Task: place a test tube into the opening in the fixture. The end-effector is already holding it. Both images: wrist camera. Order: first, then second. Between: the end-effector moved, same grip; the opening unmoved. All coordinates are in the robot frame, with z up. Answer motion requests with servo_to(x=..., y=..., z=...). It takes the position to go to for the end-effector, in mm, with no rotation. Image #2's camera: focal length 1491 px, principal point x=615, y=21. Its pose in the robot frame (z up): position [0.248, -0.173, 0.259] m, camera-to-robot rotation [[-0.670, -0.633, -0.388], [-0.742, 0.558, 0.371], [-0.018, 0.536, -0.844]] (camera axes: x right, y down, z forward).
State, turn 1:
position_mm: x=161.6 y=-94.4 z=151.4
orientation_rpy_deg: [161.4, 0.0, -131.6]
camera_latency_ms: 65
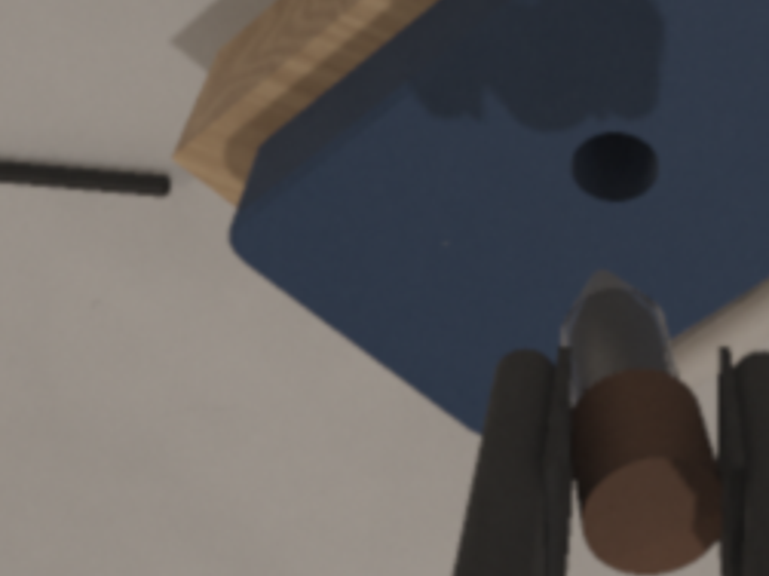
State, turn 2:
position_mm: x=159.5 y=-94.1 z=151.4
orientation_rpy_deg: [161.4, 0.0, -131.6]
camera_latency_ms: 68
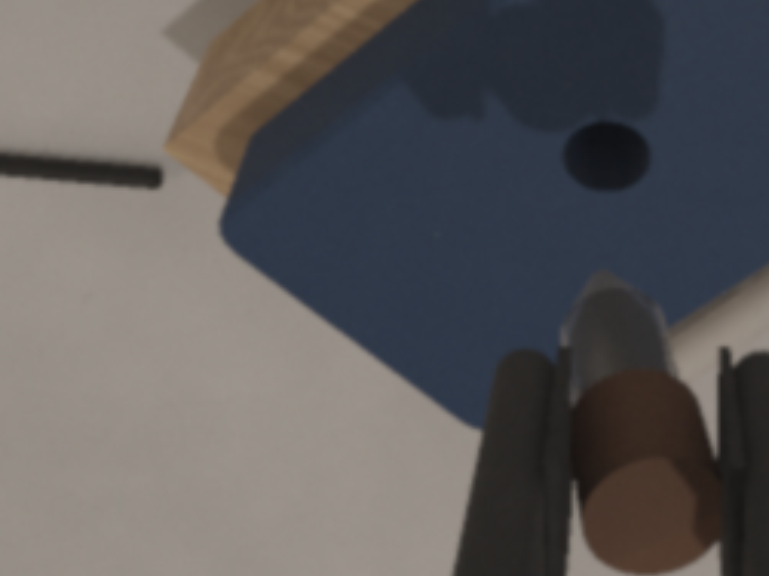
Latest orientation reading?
[161.4, 0.0, -131.6]
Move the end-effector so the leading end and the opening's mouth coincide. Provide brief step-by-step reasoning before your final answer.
Now at x=159.5 y=-94.1 z=151.4
Move by x=-3.8 y=3.6 z=-31.1
x: 159.5 - 3.8 = 155.7
y: -94.1 + 3.6 = -90.5
z: 151.4 - 31.1 = 120.3
Answer: servo_to(x=155.7, y=-90.5, z=120.3)
